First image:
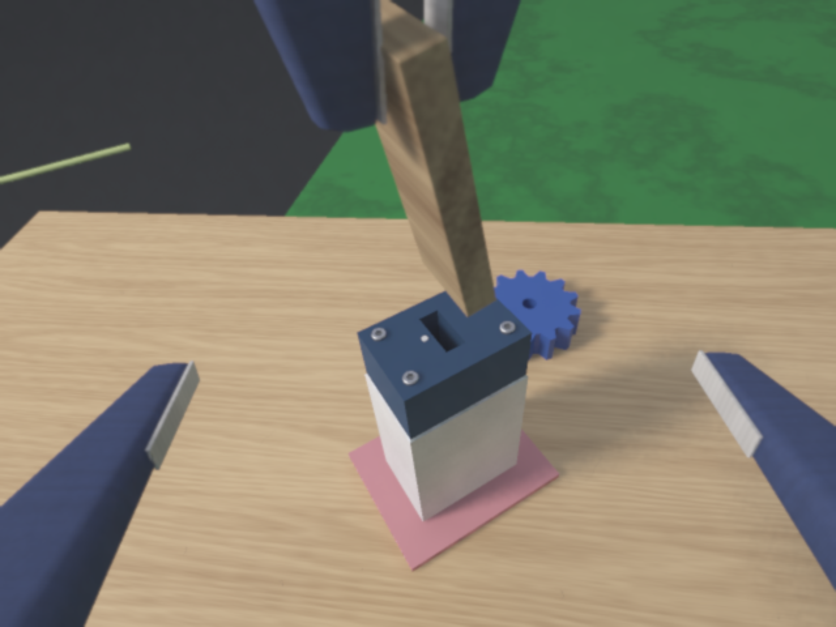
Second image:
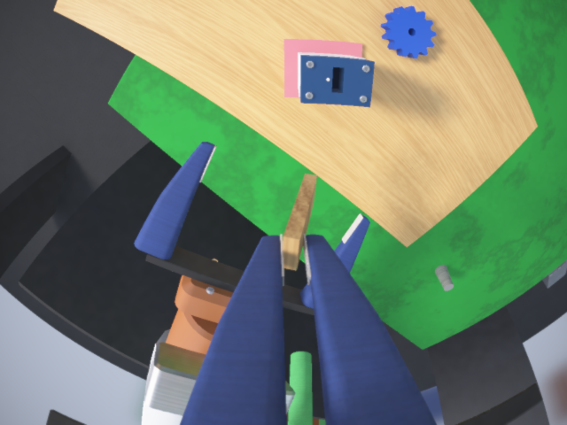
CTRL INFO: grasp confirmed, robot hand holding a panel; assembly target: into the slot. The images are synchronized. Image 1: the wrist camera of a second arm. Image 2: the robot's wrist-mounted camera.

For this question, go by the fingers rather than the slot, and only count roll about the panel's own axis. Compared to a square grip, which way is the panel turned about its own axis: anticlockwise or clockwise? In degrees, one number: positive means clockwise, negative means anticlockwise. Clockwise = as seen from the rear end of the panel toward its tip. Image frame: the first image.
2

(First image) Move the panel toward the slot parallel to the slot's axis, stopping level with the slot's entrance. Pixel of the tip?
[462, 463]

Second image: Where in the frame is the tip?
[309, 188]

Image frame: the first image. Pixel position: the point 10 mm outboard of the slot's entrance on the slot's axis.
[440, 309]

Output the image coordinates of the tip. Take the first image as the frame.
[458, 281]

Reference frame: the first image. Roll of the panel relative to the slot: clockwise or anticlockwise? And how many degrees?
Clockwise, 2°

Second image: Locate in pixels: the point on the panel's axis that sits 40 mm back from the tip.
[292, 248]

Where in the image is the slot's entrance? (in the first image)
[441, 330]

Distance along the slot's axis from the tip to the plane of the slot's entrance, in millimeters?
66.5 mm

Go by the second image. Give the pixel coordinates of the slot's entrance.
[337, 80]

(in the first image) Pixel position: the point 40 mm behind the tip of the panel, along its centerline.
[397, 55]

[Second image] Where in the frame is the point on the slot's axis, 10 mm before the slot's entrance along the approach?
[340, 82]

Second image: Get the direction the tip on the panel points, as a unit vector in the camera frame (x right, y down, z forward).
[0.24, -0.59, 0.77]

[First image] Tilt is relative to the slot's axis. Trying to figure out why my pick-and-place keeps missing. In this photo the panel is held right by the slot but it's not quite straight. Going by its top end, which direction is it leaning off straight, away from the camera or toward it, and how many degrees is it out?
Toward the camera, 6°

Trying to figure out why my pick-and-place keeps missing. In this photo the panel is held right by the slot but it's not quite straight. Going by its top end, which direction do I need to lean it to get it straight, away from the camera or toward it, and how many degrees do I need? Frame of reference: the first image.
Away from the camera, 6°

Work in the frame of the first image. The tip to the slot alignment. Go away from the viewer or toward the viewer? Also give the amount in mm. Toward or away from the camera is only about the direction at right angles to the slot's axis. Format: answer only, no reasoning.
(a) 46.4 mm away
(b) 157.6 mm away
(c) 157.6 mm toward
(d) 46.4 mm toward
a

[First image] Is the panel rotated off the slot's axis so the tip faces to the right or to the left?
Right

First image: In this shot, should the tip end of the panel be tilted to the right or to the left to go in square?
It should be tilted to the left.

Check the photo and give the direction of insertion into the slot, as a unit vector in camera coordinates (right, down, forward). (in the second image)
[0.05, -0.59, 0.80]

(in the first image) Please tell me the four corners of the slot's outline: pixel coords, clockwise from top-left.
[418, 319], [437, 309], [465, 342], [446, 352]

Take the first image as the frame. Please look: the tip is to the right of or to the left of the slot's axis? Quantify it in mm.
Right, 4.1 mm

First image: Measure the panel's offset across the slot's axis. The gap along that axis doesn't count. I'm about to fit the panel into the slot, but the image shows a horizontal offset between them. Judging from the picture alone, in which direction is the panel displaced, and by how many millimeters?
Right, 4.1 mm.

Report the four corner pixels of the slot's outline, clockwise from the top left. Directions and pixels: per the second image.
[332, 67], [344, 67], [342, 93], [331, 92]

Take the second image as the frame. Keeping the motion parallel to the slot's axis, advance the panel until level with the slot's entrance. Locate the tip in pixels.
[304, 139]
